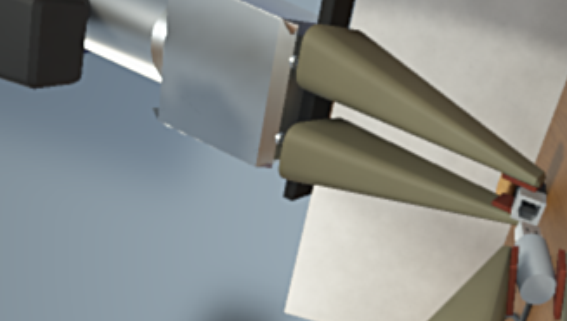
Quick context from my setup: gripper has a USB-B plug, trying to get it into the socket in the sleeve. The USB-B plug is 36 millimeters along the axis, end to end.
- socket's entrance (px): (528,211)
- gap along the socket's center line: 19 mm
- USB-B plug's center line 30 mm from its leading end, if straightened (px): (522,265)
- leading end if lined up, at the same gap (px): (526,227)
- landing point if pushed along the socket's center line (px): (527,213)

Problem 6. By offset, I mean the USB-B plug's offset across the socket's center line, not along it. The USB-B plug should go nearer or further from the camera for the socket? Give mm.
Nearer, 1 mm.

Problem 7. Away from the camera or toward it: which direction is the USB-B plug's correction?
Toward the camera.

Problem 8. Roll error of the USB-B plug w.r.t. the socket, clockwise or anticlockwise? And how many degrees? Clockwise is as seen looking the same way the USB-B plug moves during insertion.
clockwise, 5°

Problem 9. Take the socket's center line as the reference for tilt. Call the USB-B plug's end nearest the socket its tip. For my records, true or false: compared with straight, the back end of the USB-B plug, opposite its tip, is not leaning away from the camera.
False

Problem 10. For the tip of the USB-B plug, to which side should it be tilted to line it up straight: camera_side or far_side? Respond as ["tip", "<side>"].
["tip", "far_side"]

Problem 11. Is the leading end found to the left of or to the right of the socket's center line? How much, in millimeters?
0 mm

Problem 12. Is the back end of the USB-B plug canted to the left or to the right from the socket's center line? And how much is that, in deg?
right, 9°

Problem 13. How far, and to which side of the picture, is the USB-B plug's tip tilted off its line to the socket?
9° to the left
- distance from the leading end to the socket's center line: 1 mm
